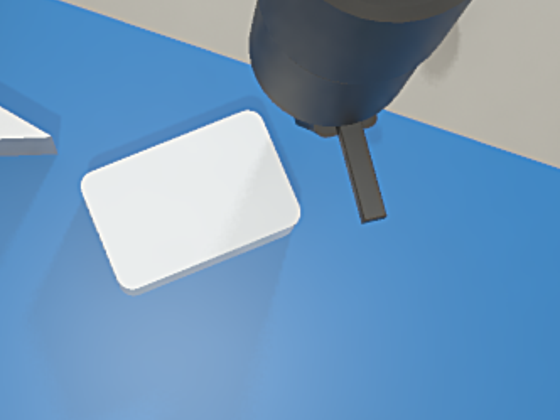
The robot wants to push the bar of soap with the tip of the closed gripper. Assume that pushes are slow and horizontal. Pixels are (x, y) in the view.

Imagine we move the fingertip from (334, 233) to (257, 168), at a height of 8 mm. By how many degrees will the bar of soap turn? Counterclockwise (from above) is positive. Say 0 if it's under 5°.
19
